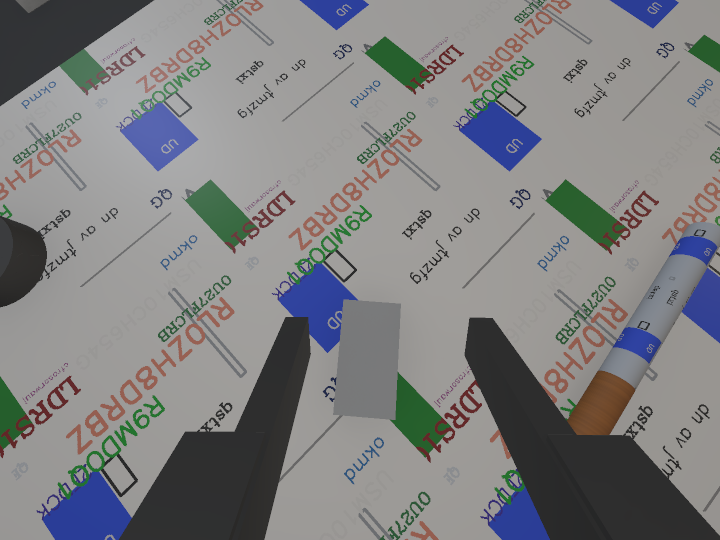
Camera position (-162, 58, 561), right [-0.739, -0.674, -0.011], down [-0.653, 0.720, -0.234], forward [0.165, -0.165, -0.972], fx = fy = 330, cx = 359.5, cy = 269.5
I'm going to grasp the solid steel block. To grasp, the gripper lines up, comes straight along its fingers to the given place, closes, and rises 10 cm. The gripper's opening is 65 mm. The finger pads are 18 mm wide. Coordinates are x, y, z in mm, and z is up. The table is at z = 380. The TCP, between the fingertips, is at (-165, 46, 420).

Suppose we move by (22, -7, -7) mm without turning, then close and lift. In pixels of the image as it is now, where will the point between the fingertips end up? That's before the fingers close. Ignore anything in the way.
(361, 290)

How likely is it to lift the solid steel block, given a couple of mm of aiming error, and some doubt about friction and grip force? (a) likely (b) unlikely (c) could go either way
b

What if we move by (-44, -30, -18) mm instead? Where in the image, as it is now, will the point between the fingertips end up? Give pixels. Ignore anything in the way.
(499, 351)
